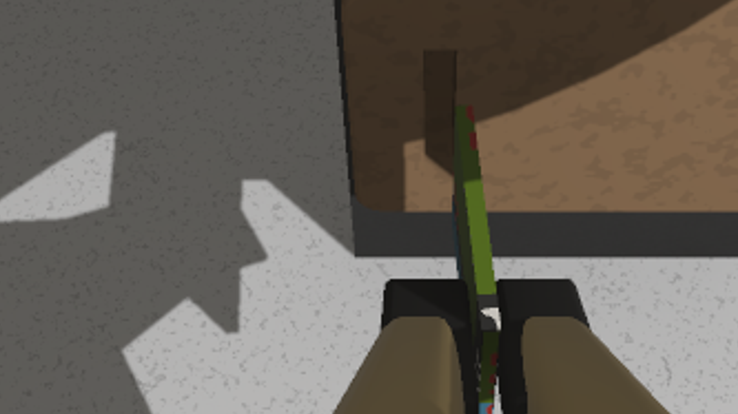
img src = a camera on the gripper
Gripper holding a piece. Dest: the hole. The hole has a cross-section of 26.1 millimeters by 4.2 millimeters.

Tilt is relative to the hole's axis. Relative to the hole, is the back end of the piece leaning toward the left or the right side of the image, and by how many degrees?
Toward the right side, 4 degrees
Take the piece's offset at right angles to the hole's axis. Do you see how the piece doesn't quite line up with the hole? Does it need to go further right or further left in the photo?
It needs to go further left.
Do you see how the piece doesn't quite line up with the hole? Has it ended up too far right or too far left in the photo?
It's ended up too far right.
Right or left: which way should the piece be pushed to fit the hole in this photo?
It should be pushed to the left.
